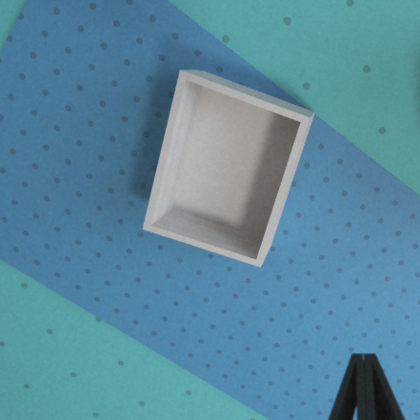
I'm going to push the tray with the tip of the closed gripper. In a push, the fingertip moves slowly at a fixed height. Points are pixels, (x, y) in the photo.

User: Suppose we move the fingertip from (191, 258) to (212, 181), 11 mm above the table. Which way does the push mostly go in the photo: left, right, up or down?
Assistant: up

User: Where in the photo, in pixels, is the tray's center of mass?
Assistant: (233, 167)

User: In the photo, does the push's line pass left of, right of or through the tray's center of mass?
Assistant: Left of it

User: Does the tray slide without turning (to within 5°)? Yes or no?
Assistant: No
